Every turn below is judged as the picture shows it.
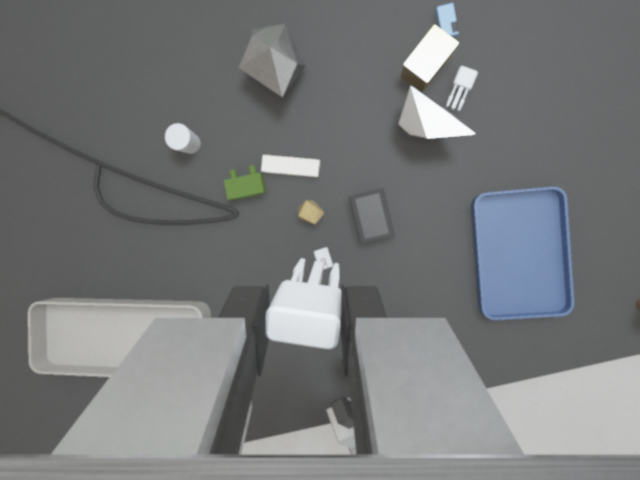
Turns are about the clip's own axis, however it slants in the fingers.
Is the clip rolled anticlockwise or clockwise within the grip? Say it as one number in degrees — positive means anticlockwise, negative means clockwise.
-6
